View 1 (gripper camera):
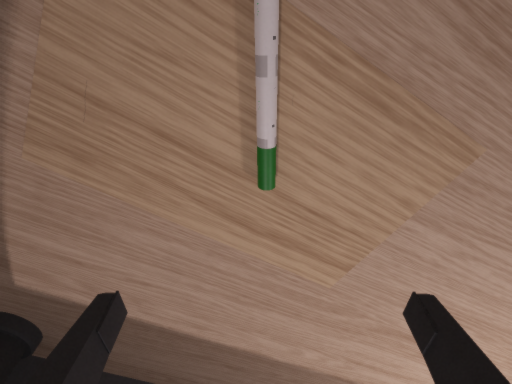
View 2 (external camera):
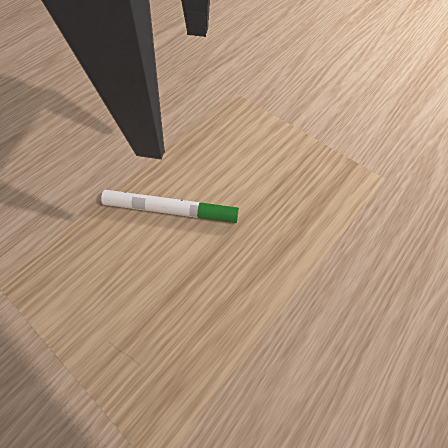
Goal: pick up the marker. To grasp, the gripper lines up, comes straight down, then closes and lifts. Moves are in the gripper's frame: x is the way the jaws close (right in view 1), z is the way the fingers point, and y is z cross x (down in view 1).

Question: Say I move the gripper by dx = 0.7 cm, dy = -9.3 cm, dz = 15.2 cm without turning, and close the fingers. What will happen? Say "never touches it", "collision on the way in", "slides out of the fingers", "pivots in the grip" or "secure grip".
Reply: secure grip

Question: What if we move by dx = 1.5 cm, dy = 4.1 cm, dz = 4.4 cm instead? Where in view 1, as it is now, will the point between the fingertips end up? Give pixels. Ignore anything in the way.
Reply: [287, 280]

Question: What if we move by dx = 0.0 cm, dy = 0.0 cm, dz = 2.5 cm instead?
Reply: [263, 254]

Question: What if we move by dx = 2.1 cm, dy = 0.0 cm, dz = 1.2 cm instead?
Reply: [316, 277]

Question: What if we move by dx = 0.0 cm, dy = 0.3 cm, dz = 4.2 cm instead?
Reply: [263, 232]
